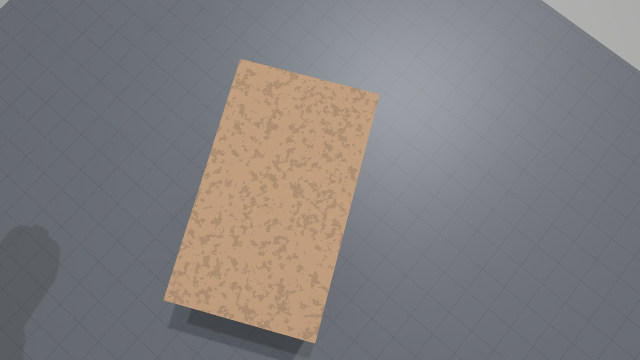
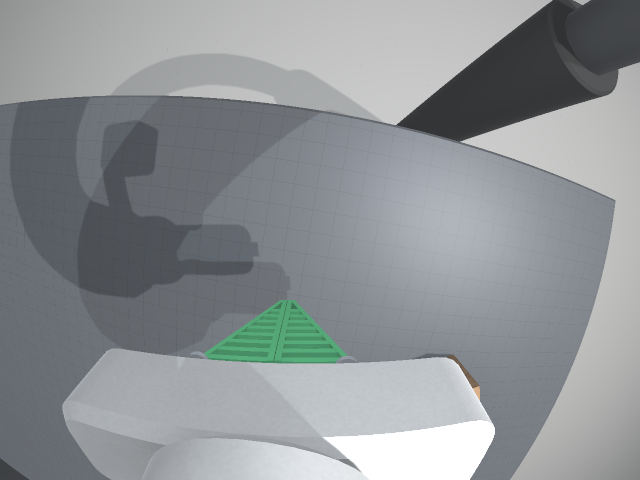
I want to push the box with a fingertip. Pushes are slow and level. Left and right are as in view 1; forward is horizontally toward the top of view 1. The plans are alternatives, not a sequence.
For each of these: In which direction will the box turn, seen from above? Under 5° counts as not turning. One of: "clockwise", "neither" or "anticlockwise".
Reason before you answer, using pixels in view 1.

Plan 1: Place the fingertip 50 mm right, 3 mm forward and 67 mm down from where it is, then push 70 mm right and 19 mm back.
Center of mass: (281, 198)
Path: (114, 197) to (257, 237)
Looking along the push, its line passes 20 mm right of the center of mass.
Pushing on the right turns it counterclockwise.
Answer: anticlockwise

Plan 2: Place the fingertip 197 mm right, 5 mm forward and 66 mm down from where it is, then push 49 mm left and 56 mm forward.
Center of mass: (281, 198)
Path: (418, 193) to (316, 83)
Looking along the push, its line passes 51 mm right of the center of mass.
Pushing on the right turns it counterclockwise.
Answer: anticlockwise
